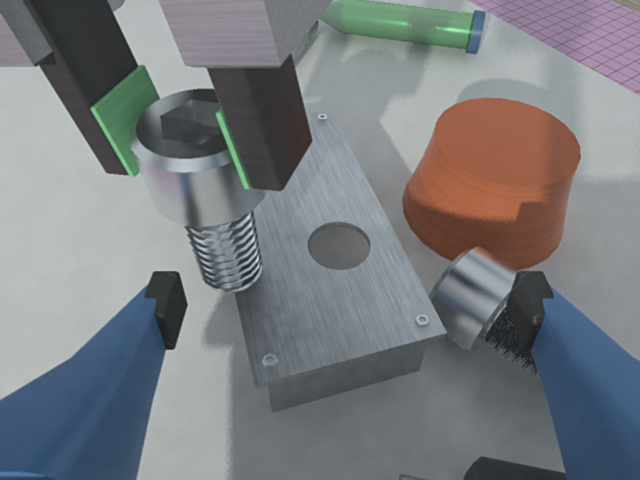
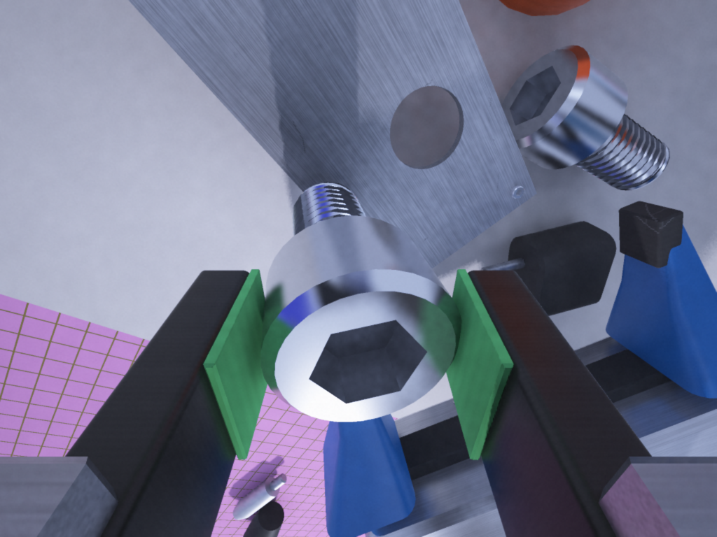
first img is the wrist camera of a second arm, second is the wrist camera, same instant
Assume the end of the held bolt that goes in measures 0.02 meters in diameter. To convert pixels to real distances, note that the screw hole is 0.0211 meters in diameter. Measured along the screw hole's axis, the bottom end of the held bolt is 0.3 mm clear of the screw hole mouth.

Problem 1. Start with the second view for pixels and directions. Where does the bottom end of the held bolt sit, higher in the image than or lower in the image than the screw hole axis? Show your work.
Tip at [327, 214], screw hole at [427, 130]
Gap along the axis ≈ 0.3 mm
Pushed straight in, it lands at [326, 213]
Its miss has a component of 77.8 px toward the bottom of the picture
Scale that way ≈ 3.57 px/mm
Offset = 77.8 / 3.57 = 21.8 mm
=> lower

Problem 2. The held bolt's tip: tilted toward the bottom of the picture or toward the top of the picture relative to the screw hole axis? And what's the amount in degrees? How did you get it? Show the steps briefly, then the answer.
Tip at [327, 214]
50 mm back along its center line: [360, 333]
If it were straight, that would be at [365, 330]
The difference has a component of 2.3 px toward the bottom of the picture
At about 4.54 px/mm, that's 2.3 / 4.54 = 0.5 mm
Its tail end leans asin(0.5 / 50) = 1° that way, so its tip points toward the top of the picture
=> up, 1°

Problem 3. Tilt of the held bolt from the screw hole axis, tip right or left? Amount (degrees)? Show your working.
Tip at [327, 214]
50 mm back along its center line: [360, 333]
If it were straight, that would be at [365, 330]
The difference has a component of 5.6 px left
At about 6.02 px/mm, that's 5.6 / 6.02 = 0.9 mm
Its tail end leans asin(0.9 / 50) = 1° that way, so its tip points right
=> right, 1°
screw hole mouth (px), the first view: [339, 244]
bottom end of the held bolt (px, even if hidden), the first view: [232, 269]
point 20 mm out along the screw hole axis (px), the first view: [341, 202]
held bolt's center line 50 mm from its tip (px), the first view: [201, 143]
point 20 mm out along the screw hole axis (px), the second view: [461, 145]
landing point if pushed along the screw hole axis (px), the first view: [232, 269]
